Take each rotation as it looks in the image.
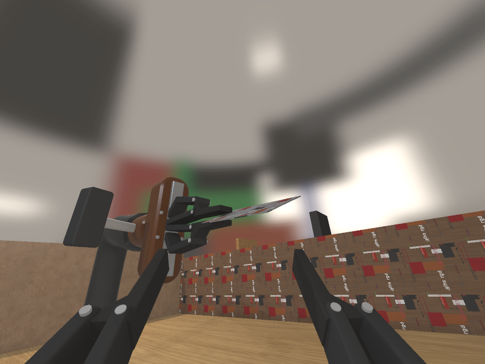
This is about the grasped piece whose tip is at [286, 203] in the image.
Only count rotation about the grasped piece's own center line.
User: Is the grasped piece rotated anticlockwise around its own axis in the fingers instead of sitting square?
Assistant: Yes
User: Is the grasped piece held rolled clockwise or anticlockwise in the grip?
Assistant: Anticlockwise
